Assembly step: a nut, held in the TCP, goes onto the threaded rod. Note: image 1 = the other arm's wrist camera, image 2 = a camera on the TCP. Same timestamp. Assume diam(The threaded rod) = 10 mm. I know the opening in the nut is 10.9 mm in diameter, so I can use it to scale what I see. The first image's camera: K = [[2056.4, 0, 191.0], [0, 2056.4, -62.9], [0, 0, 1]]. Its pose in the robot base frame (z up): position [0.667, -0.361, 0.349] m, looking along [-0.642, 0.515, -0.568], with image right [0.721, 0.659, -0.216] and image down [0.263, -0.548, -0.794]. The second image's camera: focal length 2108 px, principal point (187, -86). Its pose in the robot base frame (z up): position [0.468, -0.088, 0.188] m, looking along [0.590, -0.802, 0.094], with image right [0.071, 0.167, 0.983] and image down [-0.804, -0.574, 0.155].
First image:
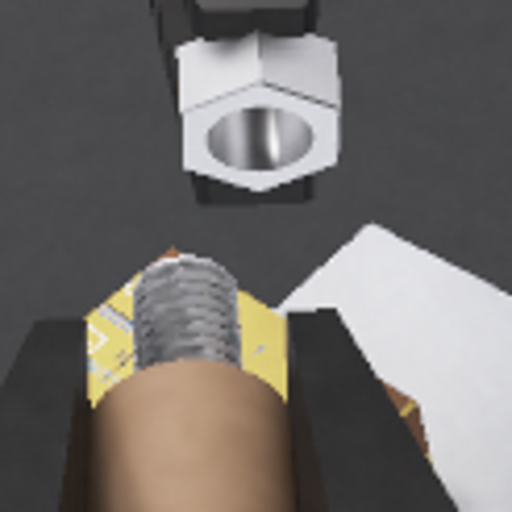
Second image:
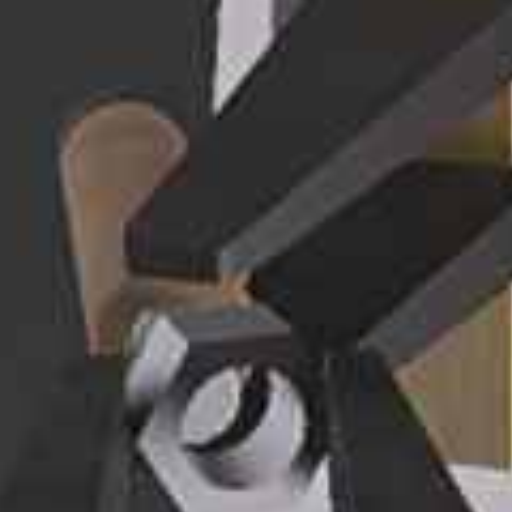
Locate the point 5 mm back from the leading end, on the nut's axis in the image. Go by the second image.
(230, 414)

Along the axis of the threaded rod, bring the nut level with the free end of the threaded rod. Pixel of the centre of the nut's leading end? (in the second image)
(190, 318)

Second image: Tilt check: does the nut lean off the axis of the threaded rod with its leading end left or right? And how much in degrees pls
left, 10 deg

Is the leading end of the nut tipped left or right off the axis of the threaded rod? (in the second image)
left

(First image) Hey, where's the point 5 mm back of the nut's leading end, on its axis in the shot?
(257, 100)

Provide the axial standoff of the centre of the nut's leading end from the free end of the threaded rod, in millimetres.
20.0 mm

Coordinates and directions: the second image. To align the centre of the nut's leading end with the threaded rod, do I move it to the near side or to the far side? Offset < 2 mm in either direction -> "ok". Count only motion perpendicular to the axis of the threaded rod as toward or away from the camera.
far side

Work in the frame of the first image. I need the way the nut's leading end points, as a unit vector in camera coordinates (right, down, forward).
[0.02, 0.74, -0.67]

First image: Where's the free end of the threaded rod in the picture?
(185, 290)

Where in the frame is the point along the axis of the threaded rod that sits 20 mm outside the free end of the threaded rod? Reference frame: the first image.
(179, 143)

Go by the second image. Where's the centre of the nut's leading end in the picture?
(213, 394)

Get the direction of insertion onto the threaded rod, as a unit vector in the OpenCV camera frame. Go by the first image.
[0.03, 0.60, -0.80]

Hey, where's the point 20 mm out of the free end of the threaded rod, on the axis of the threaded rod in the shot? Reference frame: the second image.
(213, 481)

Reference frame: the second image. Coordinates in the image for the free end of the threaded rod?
(190, 397)

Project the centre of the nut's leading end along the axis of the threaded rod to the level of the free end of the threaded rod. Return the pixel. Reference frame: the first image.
(271, 286)

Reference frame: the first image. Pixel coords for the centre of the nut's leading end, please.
(259, 139)
